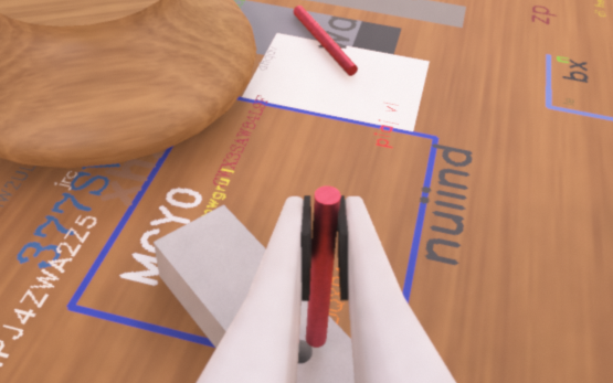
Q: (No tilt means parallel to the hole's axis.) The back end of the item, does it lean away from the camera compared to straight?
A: Yes

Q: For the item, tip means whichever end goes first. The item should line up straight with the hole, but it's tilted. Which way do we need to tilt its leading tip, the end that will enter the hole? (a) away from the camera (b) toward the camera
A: a

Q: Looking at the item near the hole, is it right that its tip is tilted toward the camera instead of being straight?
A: Yes

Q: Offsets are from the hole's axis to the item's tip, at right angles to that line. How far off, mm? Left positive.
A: -3.7 mm

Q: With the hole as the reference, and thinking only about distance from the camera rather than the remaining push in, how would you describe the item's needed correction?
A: Closer to the camera
